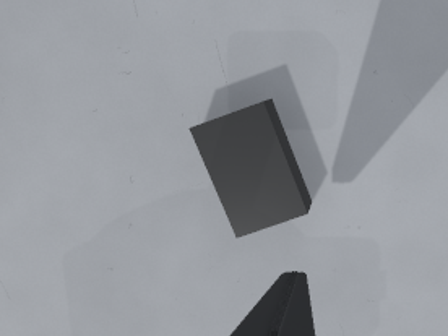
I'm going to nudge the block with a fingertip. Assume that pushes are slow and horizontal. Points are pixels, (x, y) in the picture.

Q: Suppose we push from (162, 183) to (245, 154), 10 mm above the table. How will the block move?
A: It slides, and turns clockwise by about 25° (seen from above).
